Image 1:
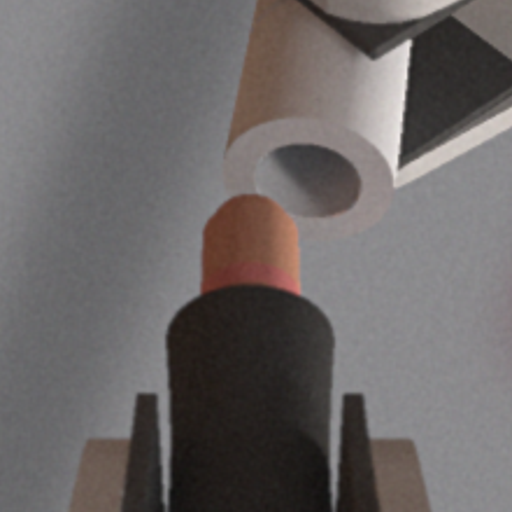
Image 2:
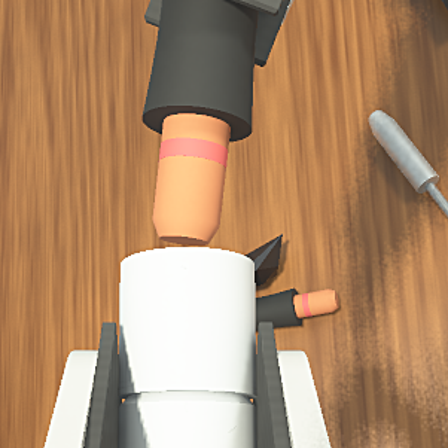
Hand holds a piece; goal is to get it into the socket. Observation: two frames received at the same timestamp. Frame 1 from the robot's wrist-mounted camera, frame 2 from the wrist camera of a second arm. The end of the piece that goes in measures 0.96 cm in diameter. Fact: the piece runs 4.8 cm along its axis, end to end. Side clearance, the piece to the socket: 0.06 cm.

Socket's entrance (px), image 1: [307, 183]
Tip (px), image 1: [250, 220]
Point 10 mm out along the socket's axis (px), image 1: [295, 259]
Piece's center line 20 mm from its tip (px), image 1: [250, 373]
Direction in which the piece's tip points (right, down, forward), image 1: [-0.01, -0.81, 0.59]
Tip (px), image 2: [184, 240]
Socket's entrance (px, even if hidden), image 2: [187, 267]
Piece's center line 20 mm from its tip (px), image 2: [199, 100]
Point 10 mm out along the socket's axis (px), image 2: [187, 195]
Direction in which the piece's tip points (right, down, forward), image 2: [-0.11, 0.99, -0.01]
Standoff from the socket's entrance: 5.3 mm
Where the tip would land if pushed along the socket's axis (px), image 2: [184, 277]
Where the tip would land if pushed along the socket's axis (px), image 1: [257, 181]

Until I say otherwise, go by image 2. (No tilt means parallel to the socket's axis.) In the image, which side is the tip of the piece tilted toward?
Left

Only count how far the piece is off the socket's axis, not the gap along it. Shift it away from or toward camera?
Toward

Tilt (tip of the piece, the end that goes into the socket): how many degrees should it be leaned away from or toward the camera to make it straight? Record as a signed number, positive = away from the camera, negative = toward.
-8°

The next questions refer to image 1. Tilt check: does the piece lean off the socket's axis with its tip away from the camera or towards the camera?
Away

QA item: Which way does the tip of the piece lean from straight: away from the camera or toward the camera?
The tip leans 7° away from the camera.

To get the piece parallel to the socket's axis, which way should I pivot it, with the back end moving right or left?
Left

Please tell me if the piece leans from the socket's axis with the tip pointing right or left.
Left
